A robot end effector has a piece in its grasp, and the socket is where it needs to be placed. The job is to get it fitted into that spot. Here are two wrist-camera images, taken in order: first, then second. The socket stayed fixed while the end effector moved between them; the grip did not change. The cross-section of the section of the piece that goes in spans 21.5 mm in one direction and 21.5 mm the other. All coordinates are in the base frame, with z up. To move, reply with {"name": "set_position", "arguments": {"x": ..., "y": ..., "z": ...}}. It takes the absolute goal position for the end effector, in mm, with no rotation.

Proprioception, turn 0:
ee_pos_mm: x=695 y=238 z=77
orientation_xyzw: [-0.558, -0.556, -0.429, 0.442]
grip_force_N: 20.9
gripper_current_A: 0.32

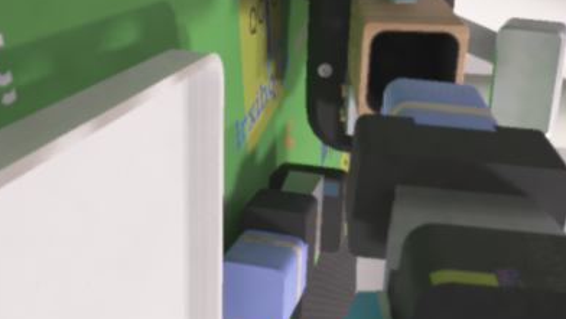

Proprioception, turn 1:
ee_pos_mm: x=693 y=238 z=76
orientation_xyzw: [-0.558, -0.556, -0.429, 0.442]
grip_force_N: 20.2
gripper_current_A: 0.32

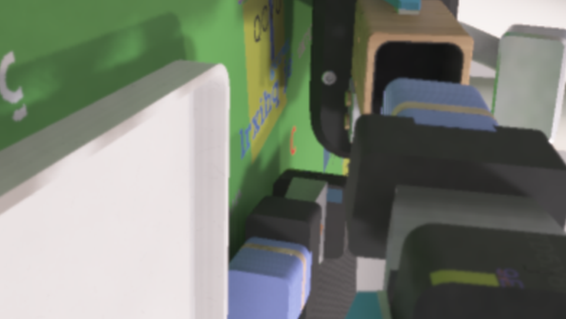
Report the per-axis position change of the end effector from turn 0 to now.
x=-2 y=0 z=-1
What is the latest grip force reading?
20.2 N
